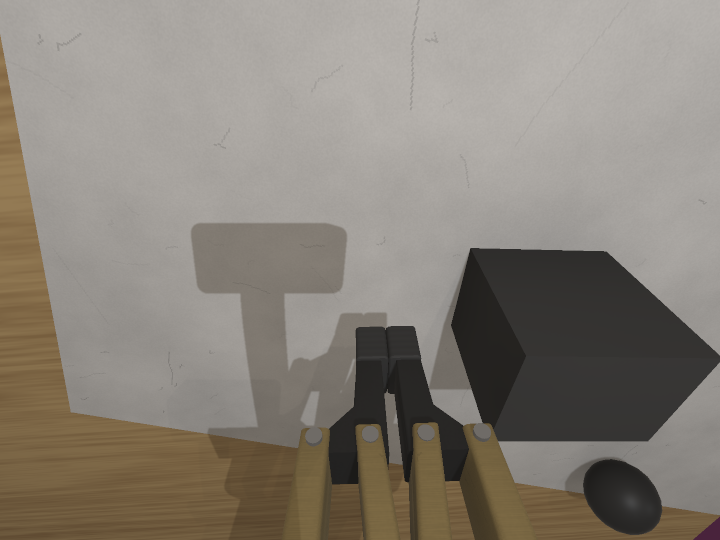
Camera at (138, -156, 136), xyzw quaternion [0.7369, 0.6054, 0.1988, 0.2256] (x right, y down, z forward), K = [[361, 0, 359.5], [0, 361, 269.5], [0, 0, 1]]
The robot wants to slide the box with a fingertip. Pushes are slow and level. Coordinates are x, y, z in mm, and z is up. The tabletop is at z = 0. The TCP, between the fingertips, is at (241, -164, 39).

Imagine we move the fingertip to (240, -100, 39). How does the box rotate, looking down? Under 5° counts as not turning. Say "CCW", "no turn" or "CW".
CW

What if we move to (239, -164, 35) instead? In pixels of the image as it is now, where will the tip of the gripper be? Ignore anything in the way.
(383, 334)

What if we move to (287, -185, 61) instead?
(353, 469)

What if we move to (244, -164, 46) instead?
(387, 363)

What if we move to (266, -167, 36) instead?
(386, 381)

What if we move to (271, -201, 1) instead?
(316, 340)

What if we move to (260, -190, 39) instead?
(330, 384)

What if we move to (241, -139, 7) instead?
(433, 283)
